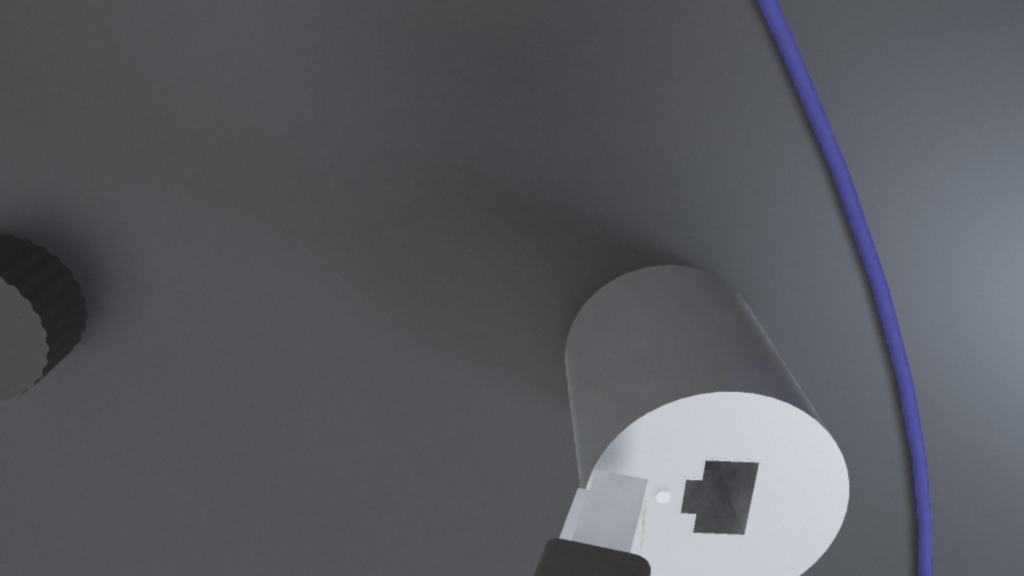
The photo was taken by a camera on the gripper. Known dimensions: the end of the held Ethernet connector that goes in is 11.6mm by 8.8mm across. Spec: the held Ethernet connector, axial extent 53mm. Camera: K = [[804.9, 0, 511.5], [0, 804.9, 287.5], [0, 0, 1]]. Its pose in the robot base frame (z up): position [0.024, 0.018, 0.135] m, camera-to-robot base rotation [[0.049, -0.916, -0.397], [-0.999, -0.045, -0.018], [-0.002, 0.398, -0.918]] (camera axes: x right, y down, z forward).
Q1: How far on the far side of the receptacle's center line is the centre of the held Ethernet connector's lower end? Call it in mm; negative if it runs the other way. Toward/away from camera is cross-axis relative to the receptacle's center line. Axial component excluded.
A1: -8

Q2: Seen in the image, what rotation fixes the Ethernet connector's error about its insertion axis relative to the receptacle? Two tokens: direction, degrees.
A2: clockwise 2.8

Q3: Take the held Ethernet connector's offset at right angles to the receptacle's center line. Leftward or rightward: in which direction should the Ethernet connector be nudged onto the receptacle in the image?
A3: Rightward

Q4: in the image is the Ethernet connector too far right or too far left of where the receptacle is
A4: too far left

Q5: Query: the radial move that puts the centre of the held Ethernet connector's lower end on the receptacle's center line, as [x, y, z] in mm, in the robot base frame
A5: [-3.1, -15.9, 0.0]

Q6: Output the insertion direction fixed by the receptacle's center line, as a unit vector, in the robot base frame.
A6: [0.00, 0.00, -1.00]

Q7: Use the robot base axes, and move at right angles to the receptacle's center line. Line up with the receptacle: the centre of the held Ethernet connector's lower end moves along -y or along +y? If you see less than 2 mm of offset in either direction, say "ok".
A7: -y

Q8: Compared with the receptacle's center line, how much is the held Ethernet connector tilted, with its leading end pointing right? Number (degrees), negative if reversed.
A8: +16.4

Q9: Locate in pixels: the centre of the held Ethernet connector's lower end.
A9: (619, 510)

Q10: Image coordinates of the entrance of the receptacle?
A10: (725, 498)

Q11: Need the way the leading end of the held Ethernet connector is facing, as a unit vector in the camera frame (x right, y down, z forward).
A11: [0.30, -0.38, 0.87]

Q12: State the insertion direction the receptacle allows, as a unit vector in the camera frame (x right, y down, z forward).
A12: [0.00, -0.40, 0.92]

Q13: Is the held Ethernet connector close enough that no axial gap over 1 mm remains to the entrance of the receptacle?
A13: No

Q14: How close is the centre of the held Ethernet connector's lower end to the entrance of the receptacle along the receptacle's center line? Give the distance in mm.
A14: 7 mm

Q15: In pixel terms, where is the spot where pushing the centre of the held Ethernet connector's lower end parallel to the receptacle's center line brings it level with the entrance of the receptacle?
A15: (613, 474)

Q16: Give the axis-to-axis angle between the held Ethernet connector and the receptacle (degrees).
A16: 17.1
